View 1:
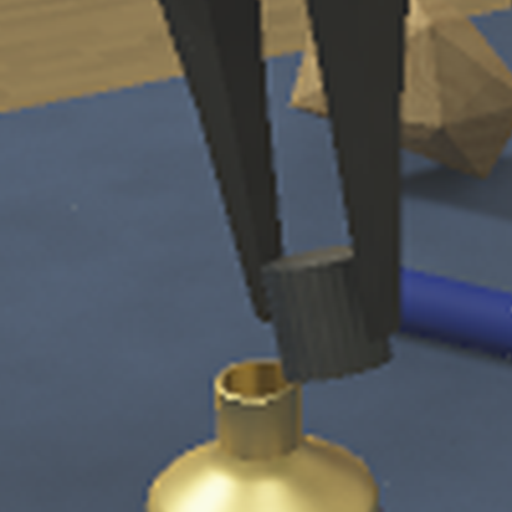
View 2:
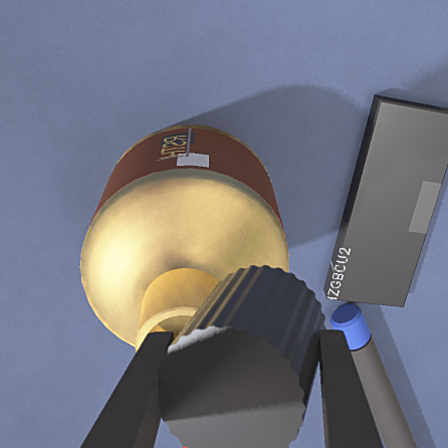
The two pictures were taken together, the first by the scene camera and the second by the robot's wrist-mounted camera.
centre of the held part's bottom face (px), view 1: (338, 368)
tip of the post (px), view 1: (258, 379)
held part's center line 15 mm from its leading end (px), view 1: (325, 302)
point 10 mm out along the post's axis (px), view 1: (256, 339)
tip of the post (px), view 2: (182, 347)
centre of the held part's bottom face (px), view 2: (265, 323)
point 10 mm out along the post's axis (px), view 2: (180, 381)
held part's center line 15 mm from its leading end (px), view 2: (245, 363)
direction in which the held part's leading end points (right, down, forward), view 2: [0.18, -0.19, 0.97]
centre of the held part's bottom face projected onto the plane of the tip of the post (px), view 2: (263, 310)
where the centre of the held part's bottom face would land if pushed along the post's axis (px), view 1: (339, 385)
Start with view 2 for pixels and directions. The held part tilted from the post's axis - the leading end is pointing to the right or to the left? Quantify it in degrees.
right, 18°
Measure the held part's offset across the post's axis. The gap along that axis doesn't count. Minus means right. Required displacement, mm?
16 mm
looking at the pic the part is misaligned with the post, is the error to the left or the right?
to the right
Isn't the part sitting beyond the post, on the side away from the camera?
No
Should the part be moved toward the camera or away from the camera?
away from the camera
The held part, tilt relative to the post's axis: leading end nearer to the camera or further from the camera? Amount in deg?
further, 9°
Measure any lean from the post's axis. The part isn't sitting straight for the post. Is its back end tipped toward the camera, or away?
Toward
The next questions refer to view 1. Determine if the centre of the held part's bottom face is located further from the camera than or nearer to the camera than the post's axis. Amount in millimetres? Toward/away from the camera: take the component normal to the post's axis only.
nearer, 4 mm
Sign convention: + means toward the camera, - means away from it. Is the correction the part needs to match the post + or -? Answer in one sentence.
The correction is -.
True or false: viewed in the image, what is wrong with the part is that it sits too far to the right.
True
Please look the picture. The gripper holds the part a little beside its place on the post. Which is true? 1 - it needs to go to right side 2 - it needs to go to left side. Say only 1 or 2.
2
